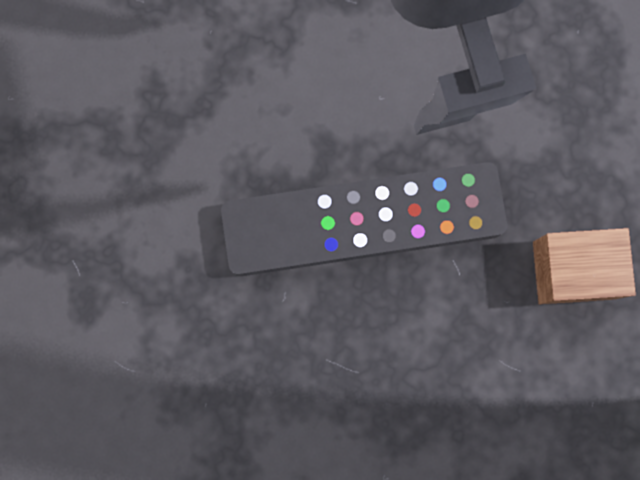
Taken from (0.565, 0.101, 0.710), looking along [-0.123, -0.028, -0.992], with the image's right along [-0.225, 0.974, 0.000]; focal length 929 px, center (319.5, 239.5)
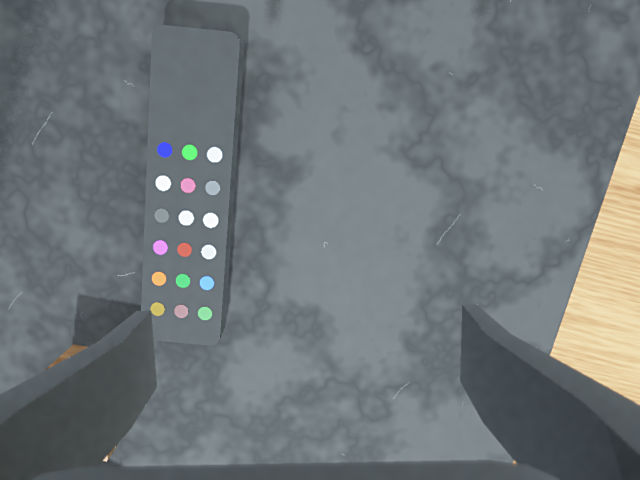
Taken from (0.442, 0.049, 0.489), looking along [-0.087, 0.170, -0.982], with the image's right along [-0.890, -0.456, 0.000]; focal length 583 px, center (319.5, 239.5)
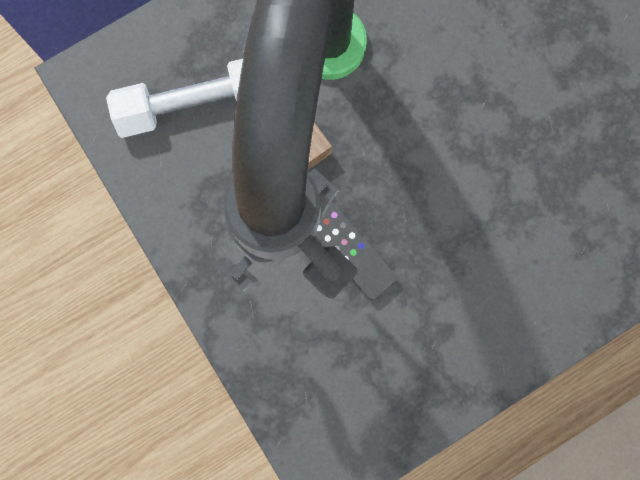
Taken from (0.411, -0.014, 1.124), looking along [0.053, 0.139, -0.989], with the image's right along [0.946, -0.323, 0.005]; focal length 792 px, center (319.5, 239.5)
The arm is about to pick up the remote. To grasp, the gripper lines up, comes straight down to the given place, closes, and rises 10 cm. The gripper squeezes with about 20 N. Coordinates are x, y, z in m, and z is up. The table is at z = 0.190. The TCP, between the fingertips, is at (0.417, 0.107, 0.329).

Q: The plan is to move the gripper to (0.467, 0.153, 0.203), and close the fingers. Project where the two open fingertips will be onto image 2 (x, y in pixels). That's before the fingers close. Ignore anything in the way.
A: (96, 289) and (271, 286)

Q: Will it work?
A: Yes.
